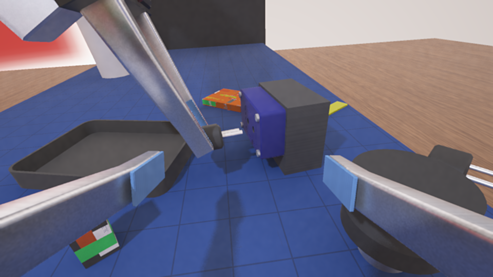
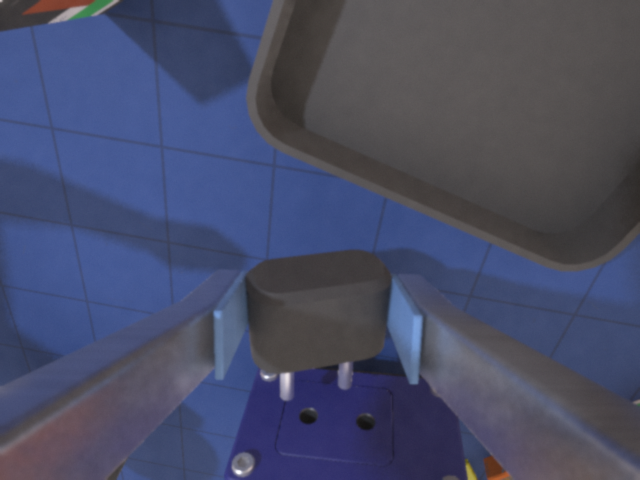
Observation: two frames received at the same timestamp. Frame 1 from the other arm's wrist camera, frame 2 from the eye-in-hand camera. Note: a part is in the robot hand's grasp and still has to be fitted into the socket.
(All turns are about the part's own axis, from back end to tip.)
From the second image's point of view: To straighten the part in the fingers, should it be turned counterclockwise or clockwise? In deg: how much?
15° clockwise

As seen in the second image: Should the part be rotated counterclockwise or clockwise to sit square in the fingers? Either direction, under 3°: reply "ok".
clockwise
